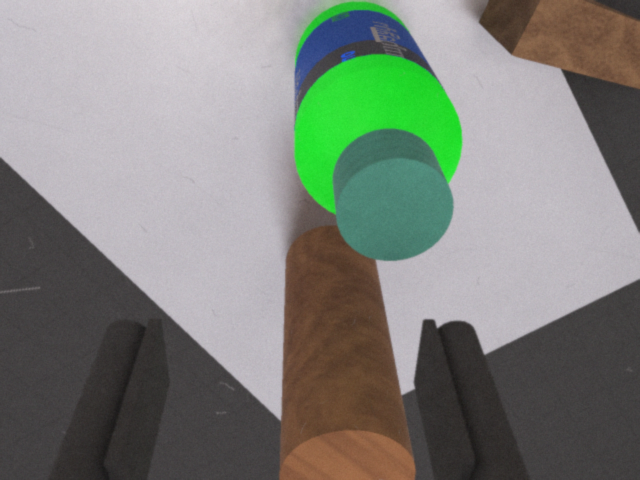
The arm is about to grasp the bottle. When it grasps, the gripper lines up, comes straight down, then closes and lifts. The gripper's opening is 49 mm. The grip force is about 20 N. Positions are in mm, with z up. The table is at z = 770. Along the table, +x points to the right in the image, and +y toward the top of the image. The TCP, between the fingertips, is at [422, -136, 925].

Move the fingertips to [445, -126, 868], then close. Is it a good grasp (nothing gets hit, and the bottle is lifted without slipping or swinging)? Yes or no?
Yes

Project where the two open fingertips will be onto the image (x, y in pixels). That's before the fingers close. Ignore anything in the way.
[285, 168] and [469, 170]

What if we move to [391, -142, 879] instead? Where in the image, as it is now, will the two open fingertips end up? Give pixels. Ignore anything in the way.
[79, 246] and [268, 247]

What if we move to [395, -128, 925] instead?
[12, 321] and [276, 321]

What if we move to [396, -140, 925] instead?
[34, 368] and [285, 368]

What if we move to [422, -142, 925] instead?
[169, 370] and [415, 370]

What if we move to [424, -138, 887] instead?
[201, 249] and [398, 250]

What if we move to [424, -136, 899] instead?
[195, 271] and [407, 273]

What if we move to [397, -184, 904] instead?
[106, 434] and [293, 433]
